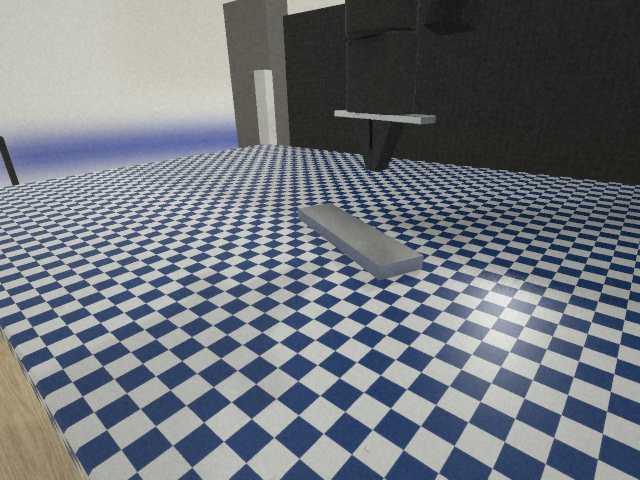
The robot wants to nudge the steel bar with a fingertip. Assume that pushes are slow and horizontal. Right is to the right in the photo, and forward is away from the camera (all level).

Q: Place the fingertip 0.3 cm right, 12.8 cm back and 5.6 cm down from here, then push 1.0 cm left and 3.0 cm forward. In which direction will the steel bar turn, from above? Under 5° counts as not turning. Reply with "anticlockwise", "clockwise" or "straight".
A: straight
